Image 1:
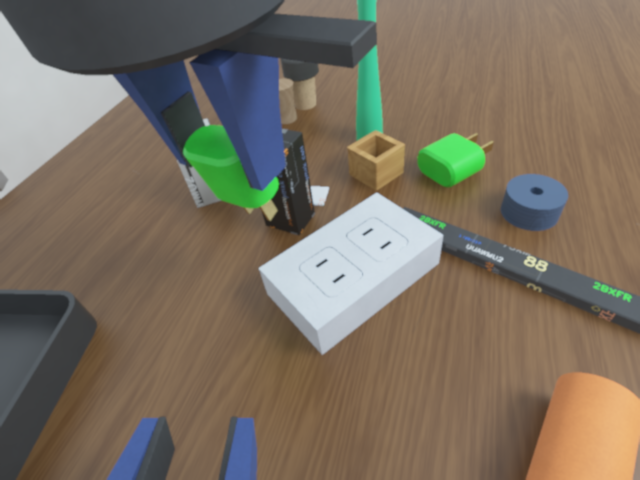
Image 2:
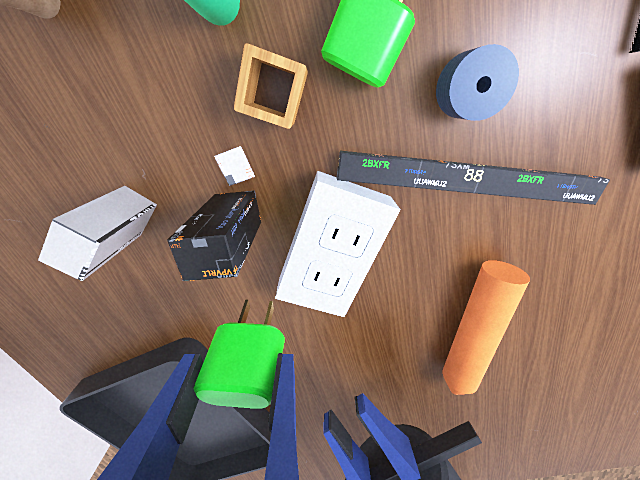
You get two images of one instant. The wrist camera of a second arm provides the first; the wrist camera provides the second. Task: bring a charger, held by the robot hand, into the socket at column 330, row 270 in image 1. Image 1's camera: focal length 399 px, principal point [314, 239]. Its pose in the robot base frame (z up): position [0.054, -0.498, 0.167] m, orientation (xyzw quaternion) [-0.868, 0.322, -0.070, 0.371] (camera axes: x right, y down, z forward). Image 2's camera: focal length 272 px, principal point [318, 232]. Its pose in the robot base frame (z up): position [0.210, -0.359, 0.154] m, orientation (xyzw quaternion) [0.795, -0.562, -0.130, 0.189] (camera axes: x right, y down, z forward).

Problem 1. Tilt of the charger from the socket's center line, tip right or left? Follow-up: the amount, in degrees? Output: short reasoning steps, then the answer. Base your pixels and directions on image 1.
Tip at [262, 212]
30 mm back along its center line: [233, 168]
If it were straight, that would be at [247, 159]
The difference has a component of 15.4 px left
At about 2.42 px/mm, that's 15.4 / 2.42 = 6.4 mm
Its rear end leans asin(6.4 / 30) = 12° that way, so its tip points right
Final answer: 12° right
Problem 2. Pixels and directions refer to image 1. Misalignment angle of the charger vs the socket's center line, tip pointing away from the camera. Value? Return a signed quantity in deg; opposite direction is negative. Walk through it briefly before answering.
Tip at [262, 212]
30 mm back along its center line: [233, 168]
If it were straight, that would be at [247, 159]
The difference has a component of 4.5 px toward the camera
At about 1.36 px/mm, that's 4.5 / 1.36 = 3.3 mm
Its rear end leans asin(3.3 / 30) = 6° that way, so its tip points away from the camera
Final answer: 6
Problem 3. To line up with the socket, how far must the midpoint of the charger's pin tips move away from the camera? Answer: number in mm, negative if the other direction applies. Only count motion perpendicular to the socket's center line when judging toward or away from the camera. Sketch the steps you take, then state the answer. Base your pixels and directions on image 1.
Image 1: tip at [262, 212], socket at [330, 270]
Image 2: tip at [260, 303], socket at [326, 279]
Let g be the gap along the axis, d the offset away from image 1's camera, and s the offset to the right in image 1
s ≈ -25.3 mm
In image 1 it looks 31.5 mm out along the axis: 0.64 g + 0.77 d + 0.08 s = 31.5
In image 2 it looks 10.6 mm out along the axis: 0.59 g - 0.62 d - 0.51 s = 10.6
Solving: g = 22.3 mm, d = 25.0 mm
Final answer: -25.0
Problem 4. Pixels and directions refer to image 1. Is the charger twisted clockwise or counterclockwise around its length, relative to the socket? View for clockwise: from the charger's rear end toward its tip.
counterclockwise
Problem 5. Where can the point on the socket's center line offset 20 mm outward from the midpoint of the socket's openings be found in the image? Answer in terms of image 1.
[326, 241]
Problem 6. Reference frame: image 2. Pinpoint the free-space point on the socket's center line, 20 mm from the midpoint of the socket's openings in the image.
[328, 301]
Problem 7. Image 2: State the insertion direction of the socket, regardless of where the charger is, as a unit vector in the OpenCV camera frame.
[-0.01, -0.45, 0.89]
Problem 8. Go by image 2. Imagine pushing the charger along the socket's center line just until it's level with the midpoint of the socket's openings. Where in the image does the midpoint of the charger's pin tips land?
[267, 277]
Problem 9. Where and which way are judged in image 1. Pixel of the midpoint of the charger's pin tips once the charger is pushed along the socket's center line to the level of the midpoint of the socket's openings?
[271, 244]
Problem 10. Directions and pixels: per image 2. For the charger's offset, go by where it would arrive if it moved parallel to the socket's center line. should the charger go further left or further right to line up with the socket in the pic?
further right
